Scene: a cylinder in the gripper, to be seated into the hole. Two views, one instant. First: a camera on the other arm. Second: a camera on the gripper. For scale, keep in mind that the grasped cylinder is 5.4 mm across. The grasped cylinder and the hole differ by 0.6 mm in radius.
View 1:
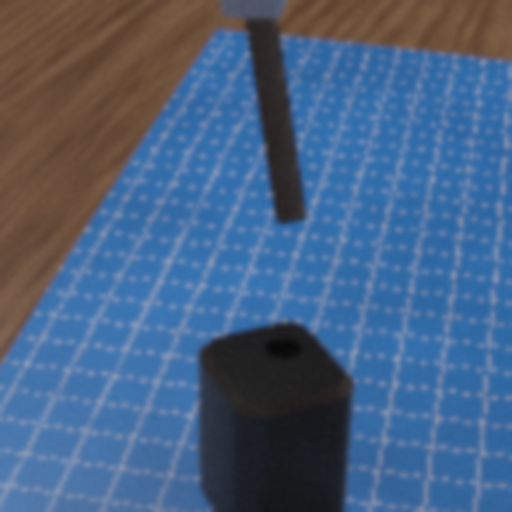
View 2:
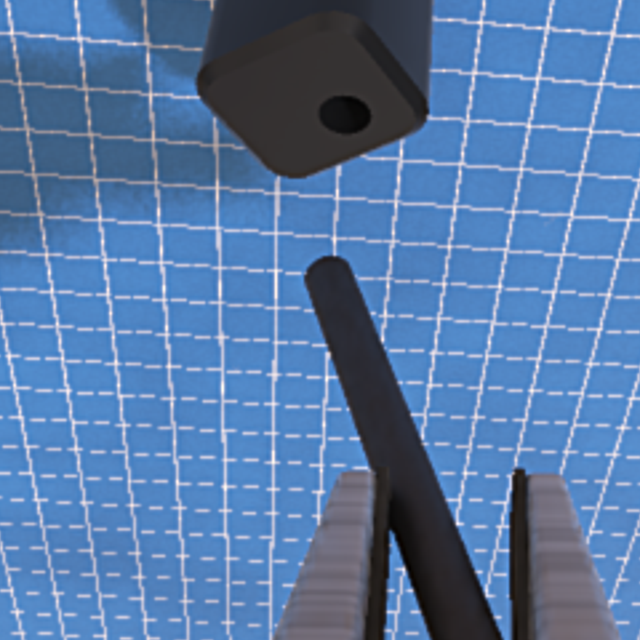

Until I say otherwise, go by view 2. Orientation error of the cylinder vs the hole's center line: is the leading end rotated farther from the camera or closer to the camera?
farther

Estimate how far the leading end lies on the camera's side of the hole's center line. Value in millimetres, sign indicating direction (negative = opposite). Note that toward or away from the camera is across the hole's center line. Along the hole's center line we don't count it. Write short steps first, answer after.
View 2: leading end at (327, 274), hole at (344, 115)
View 1: leading end at (291, 220), hole at (283, 348)
Let g be the gap along the axis, d the offset away from view 2's camera, and s the offset to the right in view 2
s ≈ 0.1 mm
In view 2 it looks 17.9 mm out along the axis: 0.68 g + 0.74 d = 17.9
In view 1 it looks 21.3 mm out along the axis: 0.83 g - 0.11 d + 0.55 s = 21.3
Solving: g = 25.7 mm, d = 0.6 mm
=> -0.6

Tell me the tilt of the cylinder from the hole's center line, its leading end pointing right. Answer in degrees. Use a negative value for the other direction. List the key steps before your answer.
Leading end at (327, 274)
30 mm back along its center line: (396, 456)
If it were straight, that would be at (300, 513)
The difference has a component of 88.0 px right
At about 10.65 px/mm, that's 88.0 / 10.65 = 8.3 mm
Its rear end leans asin(8.3 / 30) = 16° that way, so its leading end points left
=> -16
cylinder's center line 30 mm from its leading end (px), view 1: (265, 42)
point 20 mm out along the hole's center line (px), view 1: (287, 250)
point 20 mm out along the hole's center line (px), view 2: (331, 232)
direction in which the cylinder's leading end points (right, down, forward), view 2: [-0.32, -0.47, 0.83]
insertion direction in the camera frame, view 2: [-0.01, -0.67, 0.74]
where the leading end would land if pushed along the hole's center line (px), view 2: (345, 118)
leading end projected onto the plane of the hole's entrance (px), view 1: (286, 348)
